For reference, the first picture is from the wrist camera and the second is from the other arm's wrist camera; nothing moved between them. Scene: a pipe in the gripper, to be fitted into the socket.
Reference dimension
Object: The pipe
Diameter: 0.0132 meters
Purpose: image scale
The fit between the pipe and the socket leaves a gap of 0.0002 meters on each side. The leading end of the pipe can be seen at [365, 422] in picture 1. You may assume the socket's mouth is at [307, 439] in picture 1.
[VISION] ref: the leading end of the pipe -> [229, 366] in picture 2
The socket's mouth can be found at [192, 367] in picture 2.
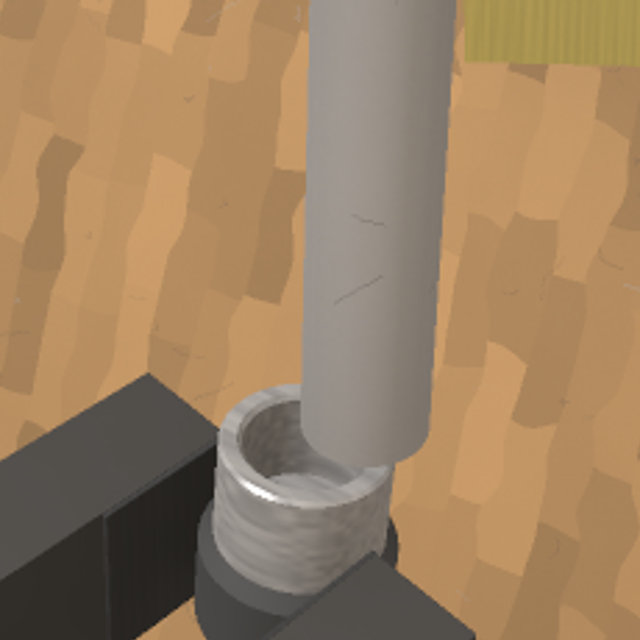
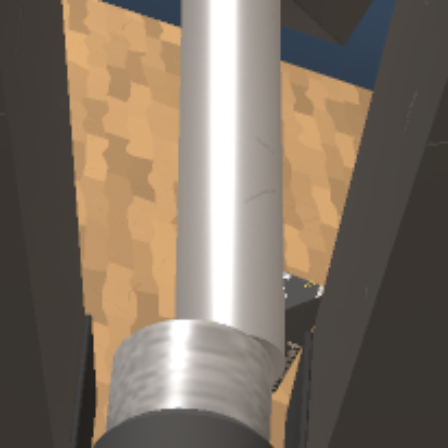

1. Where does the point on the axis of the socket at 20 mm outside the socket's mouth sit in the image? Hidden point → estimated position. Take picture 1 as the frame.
[322, 278]
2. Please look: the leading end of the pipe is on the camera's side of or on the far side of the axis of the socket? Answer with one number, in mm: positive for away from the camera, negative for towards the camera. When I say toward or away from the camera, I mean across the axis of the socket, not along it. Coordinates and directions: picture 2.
3.7
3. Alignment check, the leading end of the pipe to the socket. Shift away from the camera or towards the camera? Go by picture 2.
Towards
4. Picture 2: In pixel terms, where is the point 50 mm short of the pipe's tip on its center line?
[230, 44]
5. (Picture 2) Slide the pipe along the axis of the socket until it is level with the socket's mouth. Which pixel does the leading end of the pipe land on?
[228, 388]
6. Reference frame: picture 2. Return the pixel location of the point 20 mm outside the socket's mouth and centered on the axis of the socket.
[202, 229]
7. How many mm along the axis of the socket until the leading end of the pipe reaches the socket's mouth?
3.1 mm
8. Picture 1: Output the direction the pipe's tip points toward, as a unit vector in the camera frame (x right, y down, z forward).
[-0.03, 0.92, 0.39]
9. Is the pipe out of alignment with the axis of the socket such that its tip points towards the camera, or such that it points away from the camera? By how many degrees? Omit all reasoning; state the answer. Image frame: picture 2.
Away, 2 degrees
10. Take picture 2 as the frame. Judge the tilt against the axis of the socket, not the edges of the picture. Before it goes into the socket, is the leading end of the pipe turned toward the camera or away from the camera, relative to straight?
away
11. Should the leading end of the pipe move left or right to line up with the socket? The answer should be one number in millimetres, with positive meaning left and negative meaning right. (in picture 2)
4.3
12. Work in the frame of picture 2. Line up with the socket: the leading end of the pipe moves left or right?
Left
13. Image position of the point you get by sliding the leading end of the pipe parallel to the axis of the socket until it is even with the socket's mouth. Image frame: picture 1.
[362, 446]
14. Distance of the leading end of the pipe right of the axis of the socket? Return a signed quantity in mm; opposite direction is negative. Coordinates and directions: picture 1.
5.7
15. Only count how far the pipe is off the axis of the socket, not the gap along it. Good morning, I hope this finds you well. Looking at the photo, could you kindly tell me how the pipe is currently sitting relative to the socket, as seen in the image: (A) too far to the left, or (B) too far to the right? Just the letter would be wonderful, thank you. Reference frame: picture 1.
B
